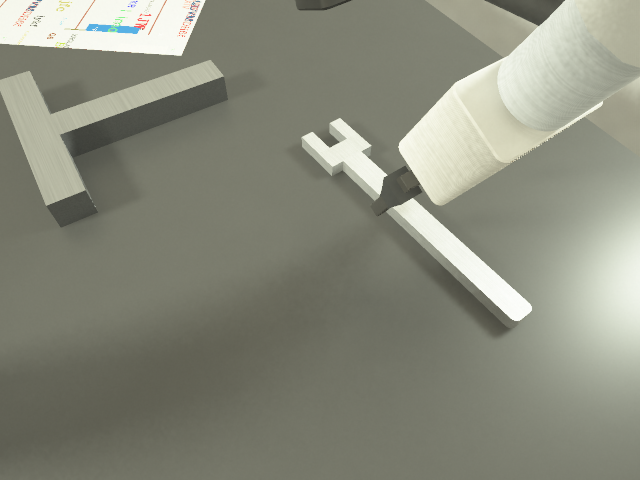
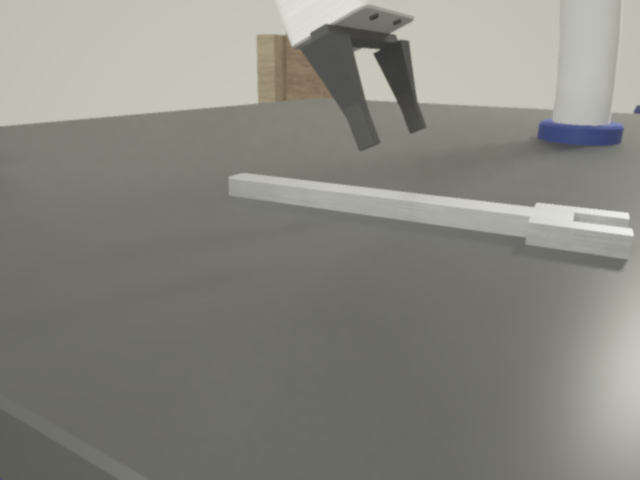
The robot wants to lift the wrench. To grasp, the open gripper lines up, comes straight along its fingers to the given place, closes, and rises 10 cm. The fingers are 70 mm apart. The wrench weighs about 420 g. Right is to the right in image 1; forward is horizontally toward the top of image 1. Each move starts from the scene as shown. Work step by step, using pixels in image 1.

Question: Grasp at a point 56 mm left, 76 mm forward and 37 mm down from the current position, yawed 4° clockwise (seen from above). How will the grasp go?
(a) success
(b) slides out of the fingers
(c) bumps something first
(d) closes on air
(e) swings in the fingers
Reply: Open fingertips: [302, 162] and [370, 132]
Their height above the table: 6 mm
Way in: clear.
The fingers overlap it by 8 mm from their tips.
Width at the pads: 42 mm
Once gripped, the pads press on it about 5° from head-on.
Weight: about 420 g
Center of mass: [399, 204]
That's more twist than the pads can resist.
Answer: e

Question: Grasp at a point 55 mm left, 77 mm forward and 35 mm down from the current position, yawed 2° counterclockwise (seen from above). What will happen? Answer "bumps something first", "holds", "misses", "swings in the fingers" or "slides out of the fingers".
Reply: Open fingertips: [306, 162] and [369, 127]
Their height above the table: 8 mm
Way in: clear.
The fingers overlap it by 5 mm from their tips.
Width at the pads: 41 mm
Once gripped, the pads press on it head-on.
Weight: about 420 g
Center of mass: [399, 204]
That's more twist than the pads can resist.
Answer: swings in the fingers
